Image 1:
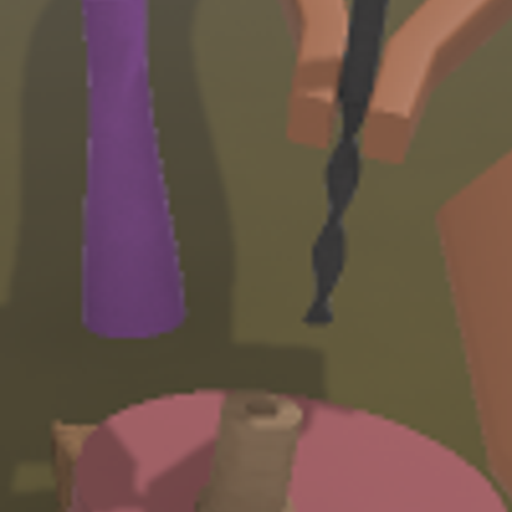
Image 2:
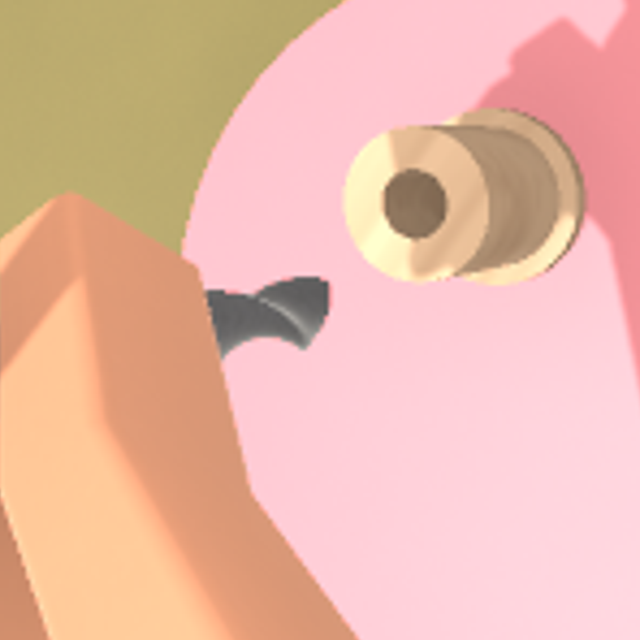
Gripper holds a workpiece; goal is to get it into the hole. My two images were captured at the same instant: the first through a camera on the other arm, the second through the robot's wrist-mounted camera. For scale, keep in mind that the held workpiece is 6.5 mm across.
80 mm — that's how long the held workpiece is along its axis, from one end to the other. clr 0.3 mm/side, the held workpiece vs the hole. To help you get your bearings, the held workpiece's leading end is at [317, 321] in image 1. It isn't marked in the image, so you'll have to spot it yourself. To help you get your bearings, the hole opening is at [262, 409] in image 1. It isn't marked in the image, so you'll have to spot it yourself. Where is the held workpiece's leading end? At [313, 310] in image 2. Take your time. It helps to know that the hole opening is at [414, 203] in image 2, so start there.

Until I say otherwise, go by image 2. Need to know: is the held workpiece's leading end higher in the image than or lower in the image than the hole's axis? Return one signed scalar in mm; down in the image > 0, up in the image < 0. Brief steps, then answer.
Leading end at [313, 310], hole at [414, 203]
Gap along the axis ≈ 17.7 mm
Pushed straight in, it lands at [394, 293]
Its miss has a component of 85.4 px down in the image
Scale that way ≈ 10.12 px/mm
Offset = 85.4 / 10.12 = 8.4 mm
Answer: +8.4

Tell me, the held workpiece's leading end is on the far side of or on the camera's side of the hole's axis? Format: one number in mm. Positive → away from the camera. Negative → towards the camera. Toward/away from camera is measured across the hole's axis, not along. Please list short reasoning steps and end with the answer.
Image 2: leading end at [313, 310], hole at [414, 203]
Image 1: leading end at [317, 321], hole at [262, 409]
Let g be the gap along the axis, d the offset away from image 2's camera, and s the offset downward in image 2
s ≈ 8.4 mm
In image 2 it looks 10.1 mm out along the axis: 0.4 g + 0.91 d - 0.06 s = 10.1
In image 1 it looks 18.4 mm out along the axis: 0.9 g - 0.21 d + 0.38 s = 18.4
Solving: g = 17.8 mm, d = 3.8 mm
Answer: +3.8

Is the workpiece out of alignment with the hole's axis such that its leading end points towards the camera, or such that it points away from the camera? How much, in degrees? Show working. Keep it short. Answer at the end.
Leading end at [313, 310]
10 mm back along its center line: [260, 321]
If it were straight, that would be at [259, 322]
The difference has a component of 1.0 px towards the camera
At about 10.15 px/mm, that's 1.0 / 10.15 = 0.1 mm
Its rear end leans asin(0.1 / 10) = 1° that way, so its leading end points away from the camera
Answer: away, 1 degree
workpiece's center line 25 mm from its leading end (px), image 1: [338, 198]
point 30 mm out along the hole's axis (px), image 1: [287, 265]
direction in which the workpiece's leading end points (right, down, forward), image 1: [-0.14, 0.94, 0.32]
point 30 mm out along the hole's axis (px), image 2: [268, 218]
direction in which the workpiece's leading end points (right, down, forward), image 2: [0.57, 0.07, 0.82]
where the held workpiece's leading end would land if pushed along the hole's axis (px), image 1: [302, 404]

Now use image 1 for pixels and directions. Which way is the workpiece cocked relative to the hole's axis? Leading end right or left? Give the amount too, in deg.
right, 1 degree

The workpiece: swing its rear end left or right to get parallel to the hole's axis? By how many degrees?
right, 1 degree
